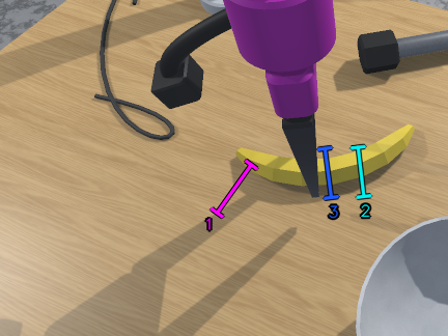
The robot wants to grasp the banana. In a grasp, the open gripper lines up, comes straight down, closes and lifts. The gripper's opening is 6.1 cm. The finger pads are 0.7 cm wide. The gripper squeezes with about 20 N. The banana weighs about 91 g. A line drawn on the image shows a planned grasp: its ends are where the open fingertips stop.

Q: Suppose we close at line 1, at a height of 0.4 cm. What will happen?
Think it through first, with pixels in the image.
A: Open fingertips: (217, 212) and (251, 164)
Way in: a finger hits the banana at (250, 157).
Answer: A finger hits the banana on the way in.
